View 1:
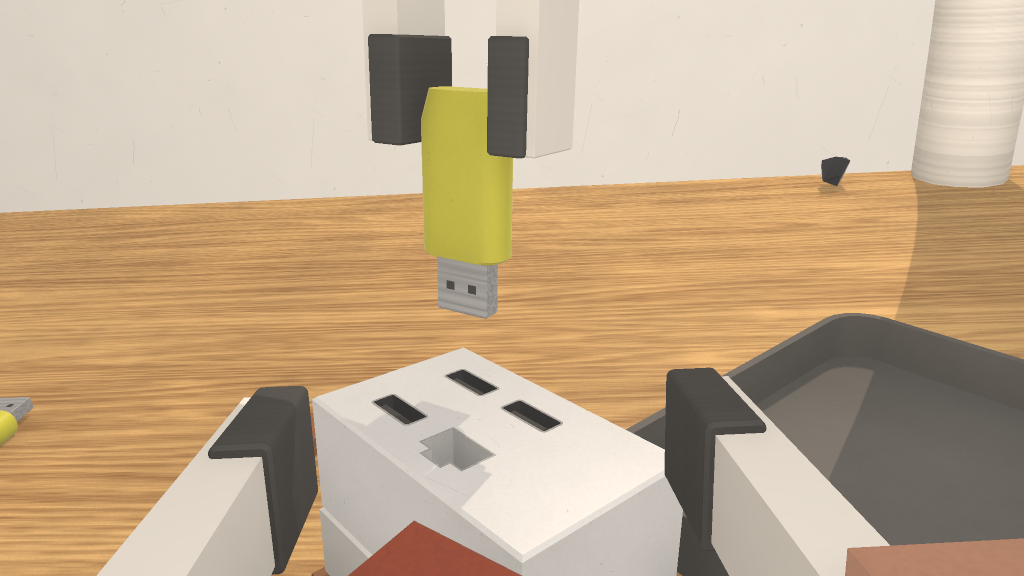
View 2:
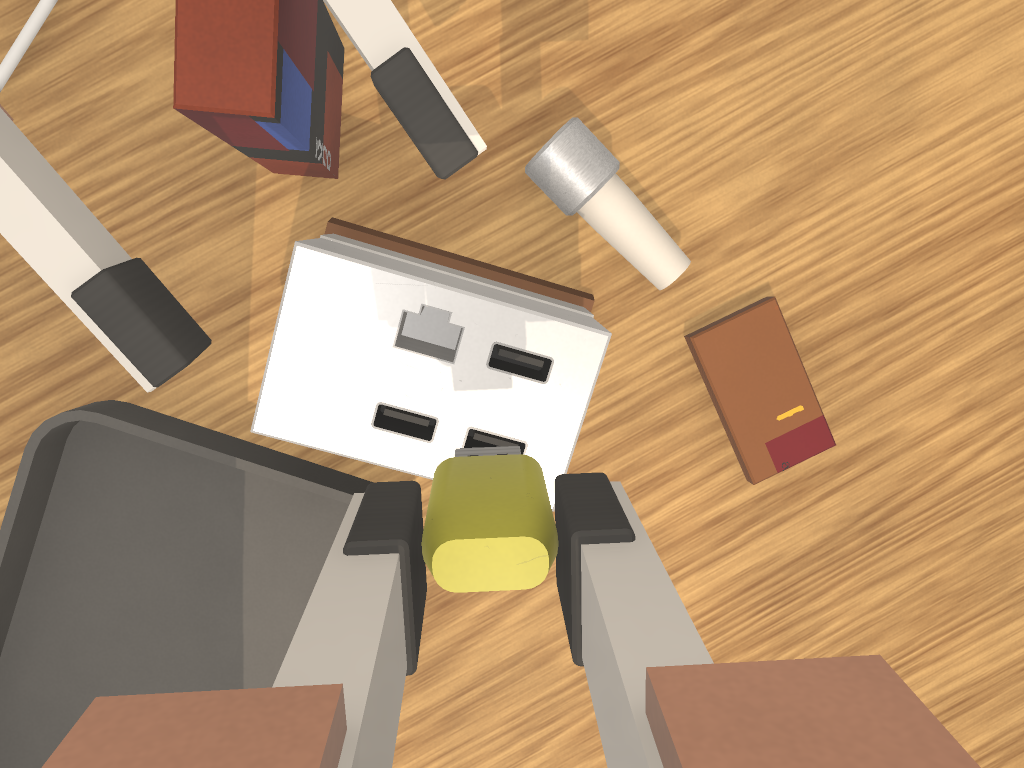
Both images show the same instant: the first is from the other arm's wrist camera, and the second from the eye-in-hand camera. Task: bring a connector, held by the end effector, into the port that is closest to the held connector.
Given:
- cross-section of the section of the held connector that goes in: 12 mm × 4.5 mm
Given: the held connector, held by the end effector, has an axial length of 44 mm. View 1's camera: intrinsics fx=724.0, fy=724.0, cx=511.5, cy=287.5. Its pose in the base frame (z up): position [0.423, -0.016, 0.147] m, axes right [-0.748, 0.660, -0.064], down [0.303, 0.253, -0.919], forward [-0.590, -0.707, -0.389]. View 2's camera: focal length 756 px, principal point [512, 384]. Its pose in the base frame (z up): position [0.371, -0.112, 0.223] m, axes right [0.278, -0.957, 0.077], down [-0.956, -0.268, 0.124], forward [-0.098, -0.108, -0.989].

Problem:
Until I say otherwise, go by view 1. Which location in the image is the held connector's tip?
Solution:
[467, 310]
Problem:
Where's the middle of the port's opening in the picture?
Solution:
[471, 382]
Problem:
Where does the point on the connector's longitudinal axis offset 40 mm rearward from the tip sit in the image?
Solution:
[466, 112]
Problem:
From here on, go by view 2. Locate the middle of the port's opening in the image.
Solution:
[494, 446]
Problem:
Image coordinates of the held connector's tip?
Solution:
[488, 458]
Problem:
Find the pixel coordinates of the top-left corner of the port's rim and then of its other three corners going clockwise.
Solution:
[469, 428], [526, 443], [519, 465], [463, 450]
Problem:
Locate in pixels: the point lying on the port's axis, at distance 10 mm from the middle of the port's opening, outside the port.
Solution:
[496, 461]
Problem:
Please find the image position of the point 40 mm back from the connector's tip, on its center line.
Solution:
[490, 550]
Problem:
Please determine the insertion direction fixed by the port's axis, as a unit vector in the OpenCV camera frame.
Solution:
[-0.05, -0.21, 0.98]
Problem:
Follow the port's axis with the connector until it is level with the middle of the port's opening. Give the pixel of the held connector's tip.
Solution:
[486, 431]
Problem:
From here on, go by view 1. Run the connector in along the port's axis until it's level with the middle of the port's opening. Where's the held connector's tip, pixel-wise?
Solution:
[468, 390]
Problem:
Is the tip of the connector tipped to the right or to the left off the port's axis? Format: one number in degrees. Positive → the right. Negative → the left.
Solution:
-1
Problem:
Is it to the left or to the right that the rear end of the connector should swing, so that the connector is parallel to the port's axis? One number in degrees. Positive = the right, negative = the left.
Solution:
-1
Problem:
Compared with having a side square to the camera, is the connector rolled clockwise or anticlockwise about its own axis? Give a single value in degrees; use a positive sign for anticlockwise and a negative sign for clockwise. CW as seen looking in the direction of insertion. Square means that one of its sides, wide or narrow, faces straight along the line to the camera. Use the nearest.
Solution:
-34
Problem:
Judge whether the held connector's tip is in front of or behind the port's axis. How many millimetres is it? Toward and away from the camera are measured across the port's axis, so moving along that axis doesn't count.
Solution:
in front, 3.9 mm
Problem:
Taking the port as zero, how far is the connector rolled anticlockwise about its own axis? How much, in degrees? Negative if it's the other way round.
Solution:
+18
